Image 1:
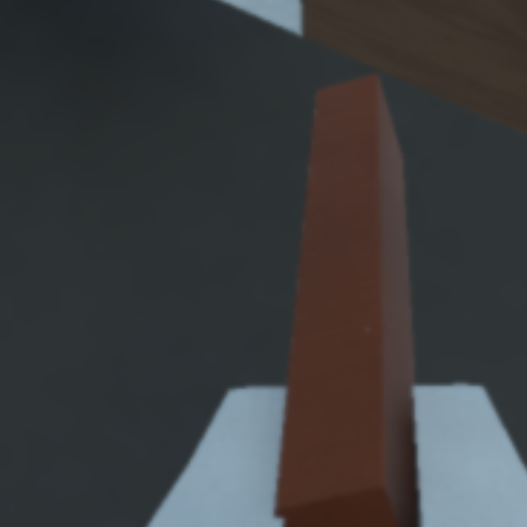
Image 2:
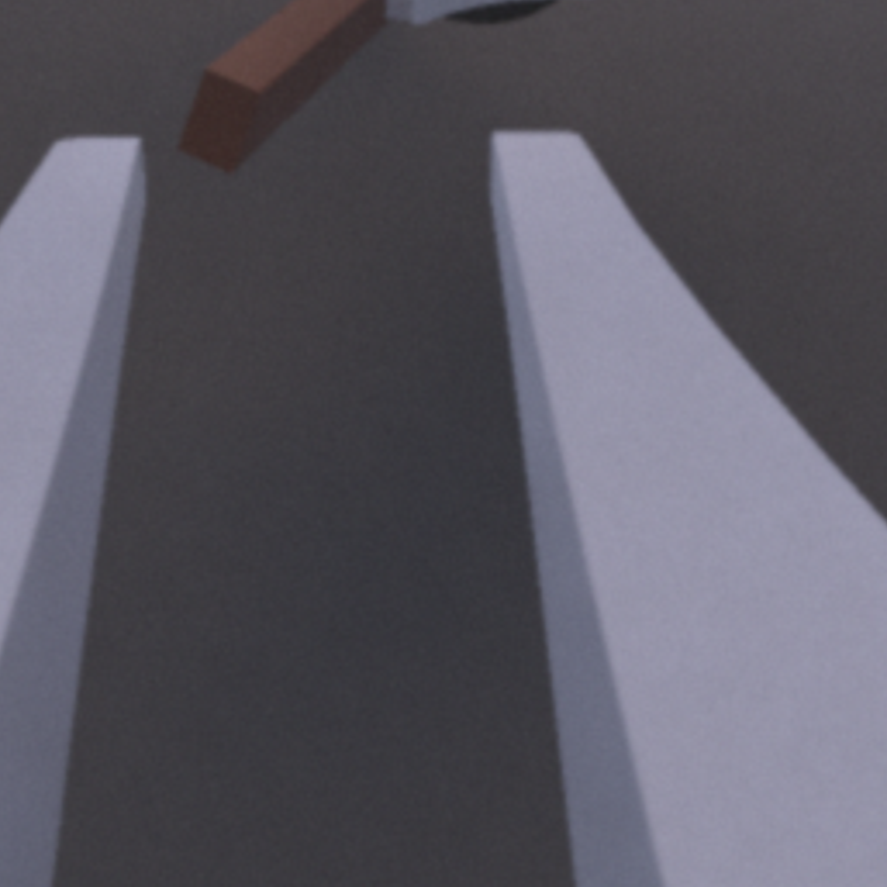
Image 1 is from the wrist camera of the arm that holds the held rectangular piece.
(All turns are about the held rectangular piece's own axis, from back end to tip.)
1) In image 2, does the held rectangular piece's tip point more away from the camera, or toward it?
Toward
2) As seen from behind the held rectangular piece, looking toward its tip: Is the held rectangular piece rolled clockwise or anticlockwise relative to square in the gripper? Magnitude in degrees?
Anticlockwise, 15°
